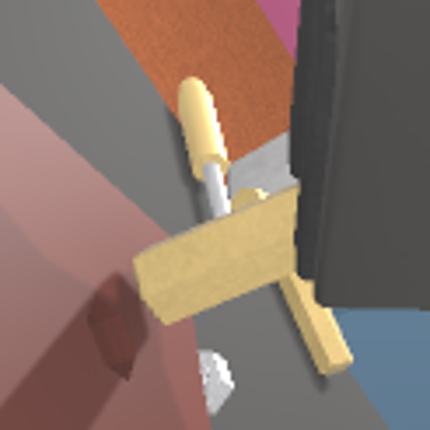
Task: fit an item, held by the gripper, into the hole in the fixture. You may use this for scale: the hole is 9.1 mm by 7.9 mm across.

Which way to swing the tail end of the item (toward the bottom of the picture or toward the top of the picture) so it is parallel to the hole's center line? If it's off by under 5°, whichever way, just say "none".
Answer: none
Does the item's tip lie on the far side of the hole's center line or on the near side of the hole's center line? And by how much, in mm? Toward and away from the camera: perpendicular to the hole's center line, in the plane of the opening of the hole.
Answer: far side, 10.4 mm
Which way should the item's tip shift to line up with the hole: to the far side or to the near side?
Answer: near side
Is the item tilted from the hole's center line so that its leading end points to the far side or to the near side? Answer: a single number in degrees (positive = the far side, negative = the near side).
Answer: -1
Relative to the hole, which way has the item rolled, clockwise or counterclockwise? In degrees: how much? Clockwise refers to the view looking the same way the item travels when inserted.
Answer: clockwise, 17°
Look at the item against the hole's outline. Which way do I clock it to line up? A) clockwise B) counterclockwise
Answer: B
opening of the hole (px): (112, 338)
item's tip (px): (150, 288)
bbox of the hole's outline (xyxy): [87, 297, 135, 379]
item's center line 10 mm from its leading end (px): (235, 252)
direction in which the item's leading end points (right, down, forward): [-0.87, 0.35, 0.36]
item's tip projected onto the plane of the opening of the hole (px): (137, 294)
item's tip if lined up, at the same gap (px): (126, 332)
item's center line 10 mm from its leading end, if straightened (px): (235, 252)
